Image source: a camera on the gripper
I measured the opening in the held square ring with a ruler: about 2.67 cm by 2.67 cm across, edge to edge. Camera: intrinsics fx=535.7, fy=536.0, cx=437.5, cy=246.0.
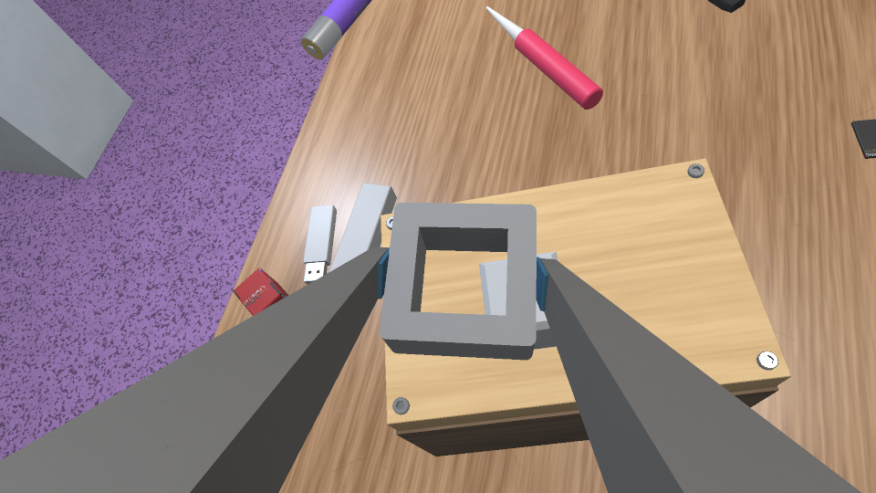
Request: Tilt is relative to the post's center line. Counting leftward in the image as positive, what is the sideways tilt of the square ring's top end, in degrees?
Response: -5°

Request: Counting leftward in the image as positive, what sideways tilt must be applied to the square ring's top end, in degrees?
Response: 5°

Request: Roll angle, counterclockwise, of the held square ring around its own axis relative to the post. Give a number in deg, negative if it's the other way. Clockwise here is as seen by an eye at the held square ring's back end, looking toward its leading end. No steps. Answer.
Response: -9

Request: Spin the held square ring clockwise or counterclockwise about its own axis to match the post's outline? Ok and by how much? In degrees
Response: 9° counterclockwise

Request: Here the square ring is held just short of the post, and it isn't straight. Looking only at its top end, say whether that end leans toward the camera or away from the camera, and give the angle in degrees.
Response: Toward the camera, 4°

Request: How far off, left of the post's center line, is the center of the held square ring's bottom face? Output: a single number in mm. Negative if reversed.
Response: 17.8

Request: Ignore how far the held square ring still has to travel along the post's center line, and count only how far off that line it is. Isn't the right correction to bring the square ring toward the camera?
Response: Yes

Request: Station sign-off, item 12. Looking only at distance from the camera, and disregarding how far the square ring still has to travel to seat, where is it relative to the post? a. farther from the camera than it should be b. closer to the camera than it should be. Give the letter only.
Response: a
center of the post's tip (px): (522, 290)
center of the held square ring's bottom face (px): (464, 289)
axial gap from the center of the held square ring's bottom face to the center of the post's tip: 4.6 mm
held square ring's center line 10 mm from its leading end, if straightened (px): (459, 276)
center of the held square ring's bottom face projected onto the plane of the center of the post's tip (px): (466, 294)
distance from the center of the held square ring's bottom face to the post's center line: 18.2 mm
